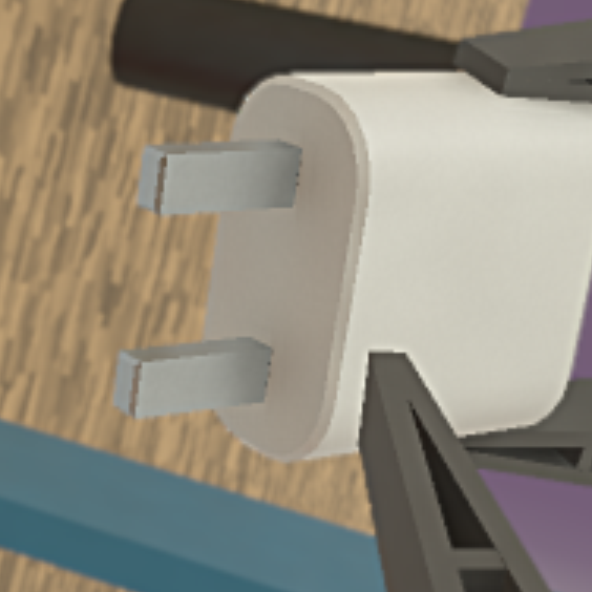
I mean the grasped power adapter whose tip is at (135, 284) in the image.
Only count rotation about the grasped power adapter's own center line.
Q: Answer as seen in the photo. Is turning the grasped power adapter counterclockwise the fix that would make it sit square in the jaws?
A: no
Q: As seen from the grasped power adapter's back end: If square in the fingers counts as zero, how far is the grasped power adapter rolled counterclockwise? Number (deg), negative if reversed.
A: -9.0
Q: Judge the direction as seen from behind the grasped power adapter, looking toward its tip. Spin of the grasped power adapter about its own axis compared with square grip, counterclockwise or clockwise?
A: clockwise
